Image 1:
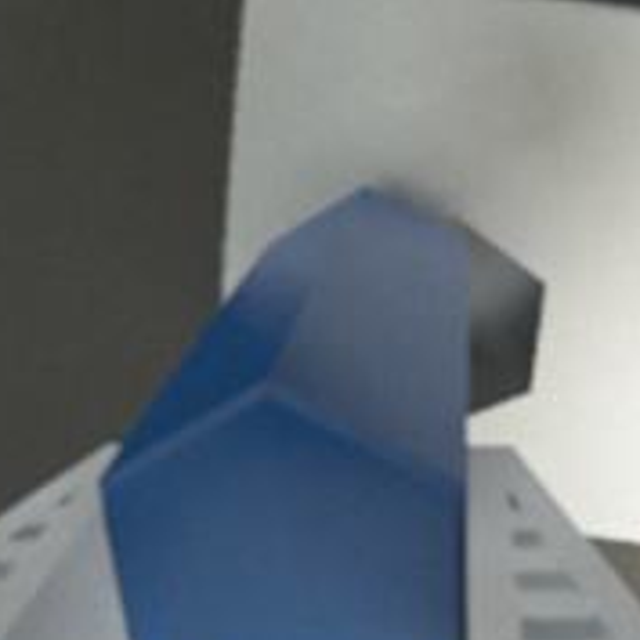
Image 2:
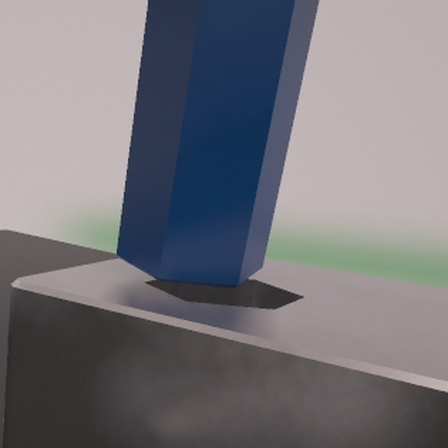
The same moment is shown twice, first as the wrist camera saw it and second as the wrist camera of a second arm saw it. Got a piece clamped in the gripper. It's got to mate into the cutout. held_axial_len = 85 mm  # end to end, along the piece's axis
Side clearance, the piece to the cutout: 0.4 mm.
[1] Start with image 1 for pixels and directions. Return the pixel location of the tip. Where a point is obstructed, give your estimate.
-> (369, 294)
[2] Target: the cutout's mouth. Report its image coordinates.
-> (442, 326)
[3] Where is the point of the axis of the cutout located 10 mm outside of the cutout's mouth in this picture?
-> (435, 340)
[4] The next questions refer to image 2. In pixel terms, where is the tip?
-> (188, 264)
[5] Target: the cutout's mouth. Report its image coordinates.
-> (223, 289)
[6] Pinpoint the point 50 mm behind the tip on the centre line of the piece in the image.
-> (224, 50)
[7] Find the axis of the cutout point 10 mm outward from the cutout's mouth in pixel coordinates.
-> (229, 247)
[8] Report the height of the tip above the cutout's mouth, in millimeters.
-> 3.5 mm
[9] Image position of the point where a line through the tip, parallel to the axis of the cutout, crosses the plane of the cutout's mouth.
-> (186, 278)
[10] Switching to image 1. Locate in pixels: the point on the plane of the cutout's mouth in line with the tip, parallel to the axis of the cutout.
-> (373, 290)
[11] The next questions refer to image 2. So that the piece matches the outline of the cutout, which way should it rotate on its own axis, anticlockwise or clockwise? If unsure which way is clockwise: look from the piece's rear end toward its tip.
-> clockwise
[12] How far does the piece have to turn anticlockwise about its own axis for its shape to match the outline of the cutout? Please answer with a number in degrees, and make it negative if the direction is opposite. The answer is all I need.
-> -6.0
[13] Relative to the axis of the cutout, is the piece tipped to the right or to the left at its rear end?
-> right
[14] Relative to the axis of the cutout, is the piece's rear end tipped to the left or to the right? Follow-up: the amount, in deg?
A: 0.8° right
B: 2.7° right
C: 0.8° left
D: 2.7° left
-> B
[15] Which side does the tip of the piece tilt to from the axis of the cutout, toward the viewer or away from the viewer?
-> away
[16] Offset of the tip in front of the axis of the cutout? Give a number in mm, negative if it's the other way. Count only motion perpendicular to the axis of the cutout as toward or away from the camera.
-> -9.3
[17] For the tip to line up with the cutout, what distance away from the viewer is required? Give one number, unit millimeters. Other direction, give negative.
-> -9.3
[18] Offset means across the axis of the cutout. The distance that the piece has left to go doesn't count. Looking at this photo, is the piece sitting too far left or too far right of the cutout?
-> It's sitting too far left.
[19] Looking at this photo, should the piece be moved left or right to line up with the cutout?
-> It should be moved right.
